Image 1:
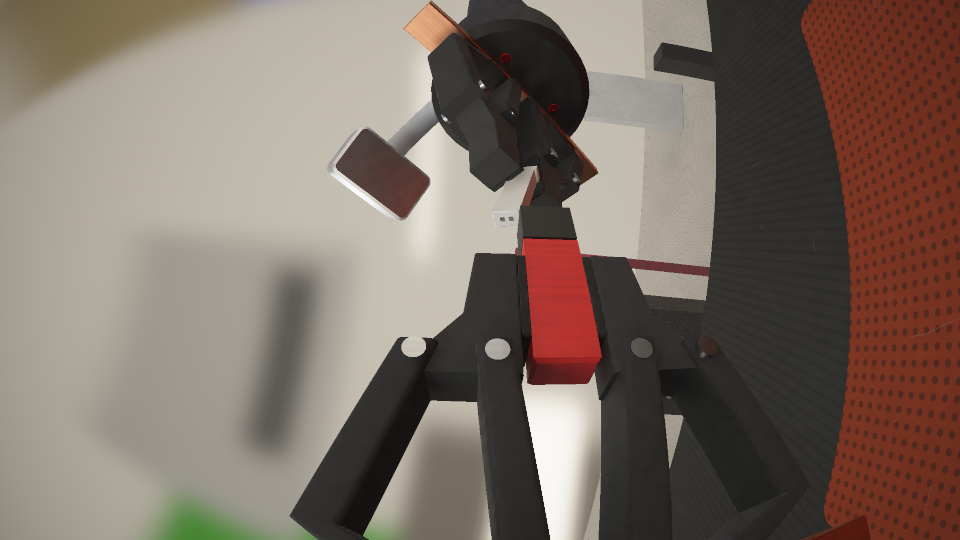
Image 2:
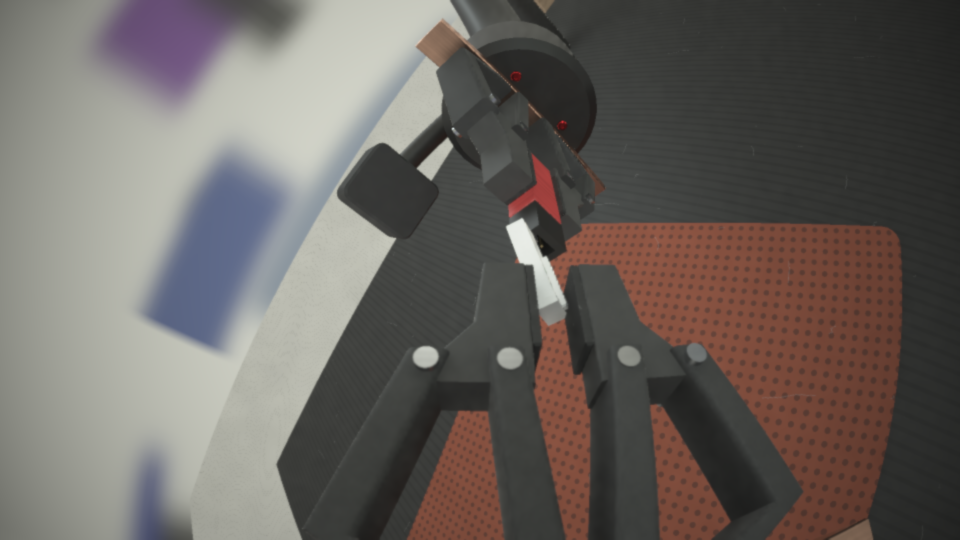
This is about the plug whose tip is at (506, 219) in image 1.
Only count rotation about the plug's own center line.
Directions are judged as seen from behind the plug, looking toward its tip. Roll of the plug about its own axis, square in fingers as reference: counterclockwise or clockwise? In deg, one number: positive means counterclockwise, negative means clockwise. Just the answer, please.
+27.9
